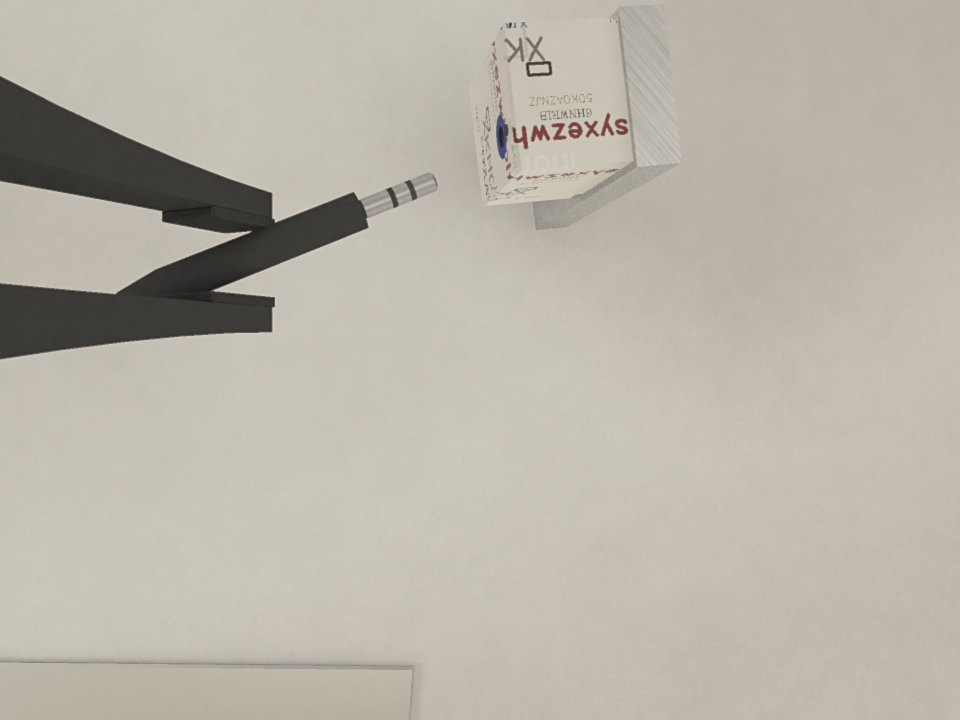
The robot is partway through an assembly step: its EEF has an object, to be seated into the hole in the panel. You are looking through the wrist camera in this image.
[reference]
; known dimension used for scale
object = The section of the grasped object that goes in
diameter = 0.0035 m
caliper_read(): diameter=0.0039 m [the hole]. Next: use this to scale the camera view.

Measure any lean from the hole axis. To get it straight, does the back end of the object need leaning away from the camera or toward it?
Away from the camera

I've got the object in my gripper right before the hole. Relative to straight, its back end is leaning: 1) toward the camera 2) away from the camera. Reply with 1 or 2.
1

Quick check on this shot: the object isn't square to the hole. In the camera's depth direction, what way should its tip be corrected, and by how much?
Toward the camera, 5°

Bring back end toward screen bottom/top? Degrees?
Toward screen top, 16°

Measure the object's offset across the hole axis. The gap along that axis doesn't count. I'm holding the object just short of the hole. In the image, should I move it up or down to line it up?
up
